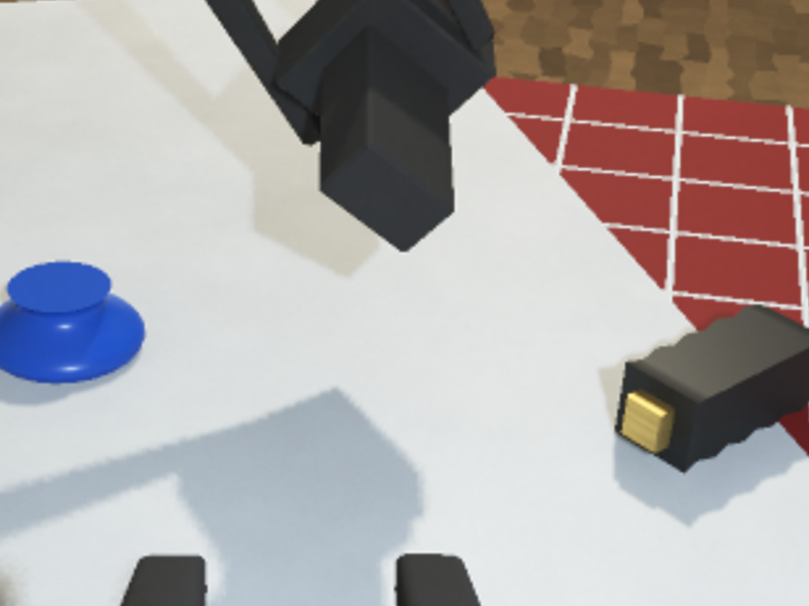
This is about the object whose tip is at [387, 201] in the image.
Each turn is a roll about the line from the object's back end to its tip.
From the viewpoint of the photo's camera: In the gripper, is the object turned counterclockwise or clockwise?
Counterclockwise

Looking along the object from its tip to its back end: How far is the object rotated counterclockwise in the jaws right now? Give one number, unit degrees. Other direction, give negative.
14

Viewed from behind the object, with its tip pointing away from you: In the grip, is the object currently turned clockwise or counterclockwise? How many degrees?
Clockwise, 14 deg
